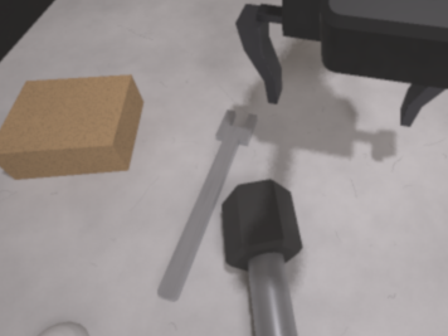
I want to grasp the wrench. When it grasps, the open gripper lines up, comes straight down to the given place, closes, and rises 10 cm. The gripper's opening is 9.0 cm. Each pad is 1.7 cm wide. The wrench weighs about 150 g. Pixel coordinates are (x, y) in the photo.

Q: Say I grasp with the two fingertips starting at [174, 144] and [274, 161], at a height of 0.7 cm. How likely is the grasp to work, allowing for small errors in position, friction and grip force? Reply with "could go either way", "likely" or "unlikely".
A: could go either way
